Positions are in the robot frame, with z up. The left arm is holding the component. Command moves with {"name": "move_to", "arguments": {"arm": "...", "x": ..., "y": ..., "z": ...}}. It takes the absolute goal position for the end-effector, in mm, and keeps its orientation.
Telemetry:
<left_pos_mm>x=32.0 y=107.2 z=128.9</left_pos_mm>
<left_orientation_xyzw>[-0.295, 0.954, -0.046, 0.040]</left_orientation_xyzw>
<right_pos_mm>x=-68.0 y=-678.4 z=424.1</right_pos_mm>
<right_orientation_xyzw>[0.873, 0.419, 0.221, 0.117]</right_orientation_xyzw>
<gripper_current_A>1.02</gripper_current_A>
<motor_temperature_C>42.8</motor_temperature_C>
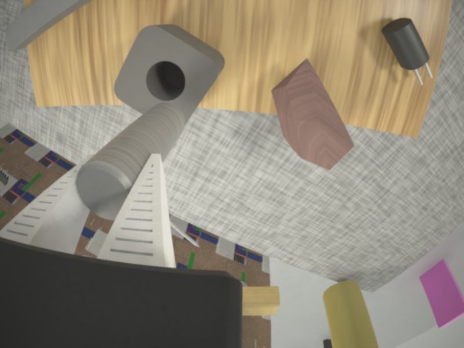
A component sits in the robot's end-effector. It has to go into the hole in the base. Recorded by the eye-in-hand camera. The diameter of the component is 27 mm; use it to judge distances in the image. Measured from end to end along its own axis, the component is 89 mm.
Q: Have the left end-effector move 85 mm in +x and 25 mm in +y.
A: {"name": "move_to", "arguments": {"arm": "left", "x": 117.0, "y": 132.2, "z": 128.9}}
